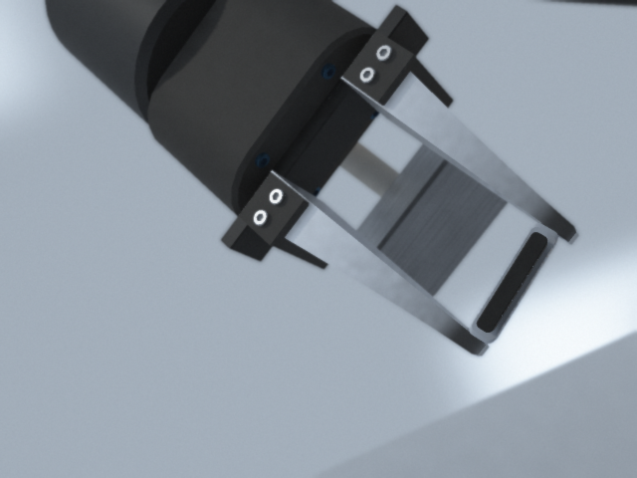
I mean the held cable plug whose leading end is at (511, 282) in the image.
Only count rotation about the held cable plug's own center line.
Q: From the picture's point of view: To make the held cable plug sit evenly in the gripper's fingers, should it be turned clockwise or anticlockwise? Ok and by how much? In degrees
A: clockwise, 6 degrees
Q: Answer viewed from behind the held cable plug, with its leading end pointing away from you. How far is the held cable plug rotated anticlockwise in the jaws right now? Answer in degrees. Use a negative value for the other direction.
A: -6
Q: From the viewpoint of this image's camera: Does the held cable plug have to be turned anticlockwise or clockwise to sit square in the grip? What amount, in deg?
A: clockwise, 6 degrees
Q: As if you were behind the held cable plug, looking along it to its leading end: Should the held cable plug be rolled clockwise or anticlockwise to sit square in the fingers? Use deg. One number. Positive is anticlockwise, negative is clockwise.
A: 6
